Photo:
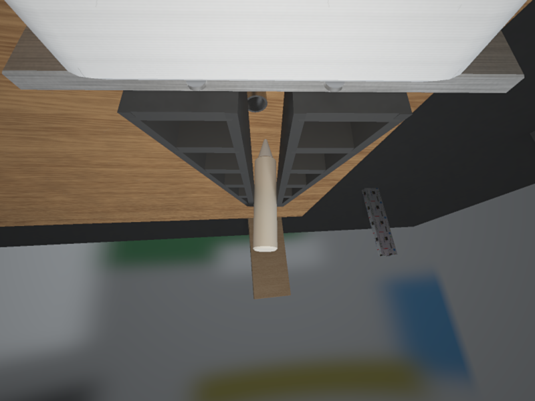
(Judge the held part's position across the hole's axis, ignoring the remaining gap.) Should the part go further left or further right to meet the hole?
left
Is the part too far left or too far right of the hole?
right
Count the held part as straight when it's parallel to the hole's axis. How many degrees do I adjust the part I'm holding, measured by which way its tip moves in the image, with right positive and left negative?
-6°
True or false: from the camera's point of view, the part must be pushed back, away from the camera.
False
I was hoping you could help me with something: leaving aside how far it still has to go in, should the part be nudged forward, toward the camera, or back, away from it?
forward
